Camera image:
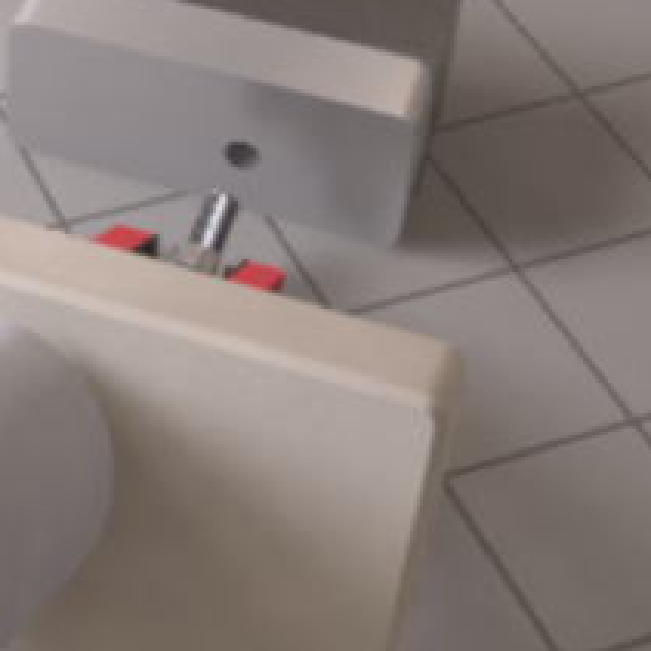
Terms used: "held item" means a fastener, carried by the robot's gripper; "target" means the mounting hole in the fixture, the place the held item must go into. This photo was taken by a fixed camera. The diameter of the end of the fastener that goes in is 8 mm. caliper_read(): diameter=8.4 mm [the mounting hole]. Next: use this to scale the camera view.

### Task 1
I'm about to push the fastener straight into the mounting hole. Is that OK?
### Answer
Yes. It's lined up and straight, so slide it straight in.
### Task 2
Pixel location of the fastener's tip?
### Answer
(222, 203)
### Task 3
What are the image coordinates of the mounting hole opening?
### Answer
(242, 155)
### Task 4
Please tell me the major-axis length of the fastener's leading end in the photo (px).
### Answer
35 px
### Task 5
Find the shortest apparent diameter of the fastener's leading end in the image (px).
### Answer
24 px
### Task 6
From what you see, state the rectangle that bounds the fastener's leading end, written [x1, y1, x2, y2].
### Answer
[205, 190, 239, 216]
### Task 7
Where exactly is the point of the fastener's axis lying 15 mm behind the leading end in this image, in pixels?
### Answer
(204, 249)
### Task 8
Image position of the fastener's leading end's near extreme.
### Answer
(226, 192)
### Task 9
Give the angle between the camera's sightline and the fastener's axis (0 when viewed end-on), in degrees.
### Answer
45.6 deg
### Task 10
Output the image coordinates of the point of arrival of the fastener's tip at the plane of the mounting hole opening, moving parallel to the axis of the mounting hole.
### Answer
(241, 155)
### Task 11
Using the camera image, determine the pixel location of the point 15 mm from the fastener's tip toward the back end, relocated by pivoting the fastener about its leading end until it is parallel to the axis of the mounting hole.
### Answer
(204, 249)
